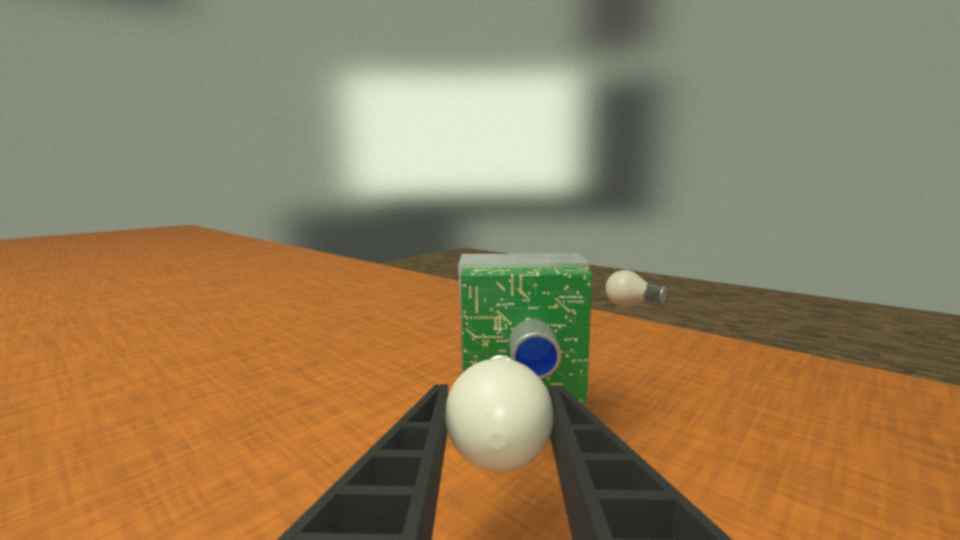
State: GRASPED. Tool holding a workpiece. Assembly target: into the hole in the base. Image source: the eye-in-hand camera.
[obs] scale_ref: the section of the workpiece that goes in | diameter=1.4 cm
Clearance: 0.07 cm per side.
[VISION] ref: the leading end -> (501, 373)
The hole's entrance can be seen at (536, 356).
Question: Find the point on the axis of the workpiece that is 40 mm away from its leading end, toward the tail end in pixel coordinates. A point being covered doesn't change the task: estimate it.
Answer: (498, 427)

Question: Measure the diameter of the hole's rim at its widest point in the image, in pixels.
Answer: 43 px

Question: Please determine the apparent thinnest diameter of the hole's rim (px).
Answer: 39 px

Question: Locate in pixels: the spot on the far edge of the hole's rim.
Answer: (539, 376)

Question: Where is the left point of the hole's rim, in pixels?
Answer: (515, 359)

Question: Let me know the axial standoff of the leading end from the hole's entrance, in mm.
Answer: 4 mm

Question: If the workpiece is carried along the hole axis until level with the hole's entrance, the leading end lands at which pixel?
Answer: (501, 368)

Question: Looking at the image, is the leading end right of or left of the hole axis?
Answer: left

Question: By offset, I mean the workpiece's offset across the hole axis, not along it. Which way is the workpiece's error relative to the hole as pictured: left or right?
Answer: Left

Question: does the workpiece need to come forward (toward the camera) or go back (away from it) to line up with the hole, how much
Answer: forward, 3 mm

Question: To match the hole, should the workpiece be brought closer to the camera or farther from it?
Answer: Closer

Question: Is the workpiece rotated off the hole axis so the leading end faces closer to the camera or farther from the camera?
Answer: farther

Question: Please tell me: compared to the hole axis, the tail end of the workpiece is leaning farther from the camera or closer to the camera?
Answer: closer

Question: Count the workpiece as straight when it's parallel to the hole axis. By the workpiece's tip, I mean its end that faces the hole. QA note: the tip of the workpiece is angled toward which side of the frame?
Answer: Right

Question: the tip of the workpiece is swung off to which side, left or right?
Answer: right
